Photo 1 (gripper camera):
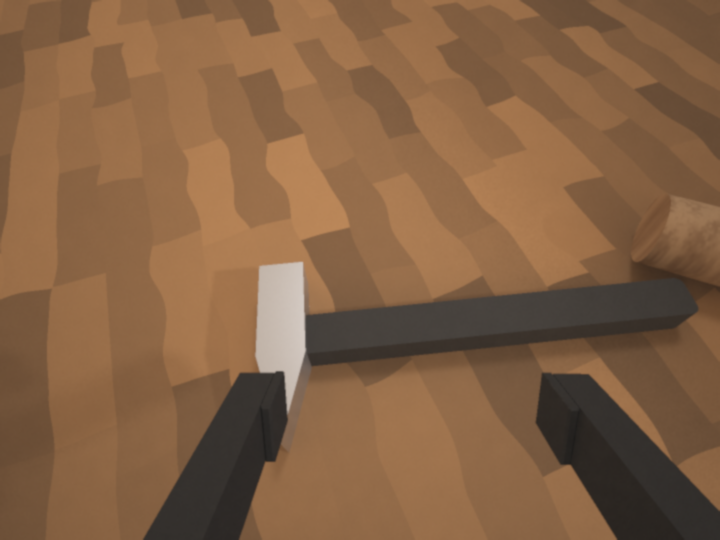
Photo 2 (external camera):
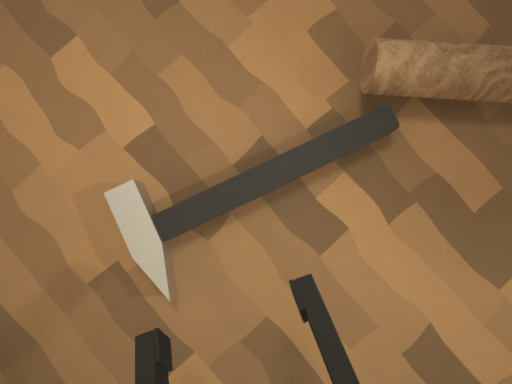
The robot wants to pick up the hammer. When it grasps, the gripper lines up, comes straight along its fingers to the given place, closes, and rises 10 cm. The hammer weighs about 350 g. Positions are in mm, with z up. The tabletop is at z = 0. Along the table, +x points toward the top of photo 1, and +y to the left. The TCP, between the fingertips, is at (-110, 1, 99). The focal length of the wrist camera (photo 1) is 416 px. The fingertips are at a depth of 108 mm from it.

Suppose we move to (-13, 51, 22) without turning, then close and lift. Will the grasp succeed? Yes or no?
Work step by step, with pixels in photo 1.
Open fingertips: (238, 261) and (356, 260)
Their height above the table: 22 mm
Way in: clear.
The fingers overlap it by 11 mm from their tips.
Width at the pads: 23 mm
Once gripped, the pads press on it head-on.
Weight: about 350 g
Center of mass: (312, 333)
The pads can hold that.
Answer: Yes
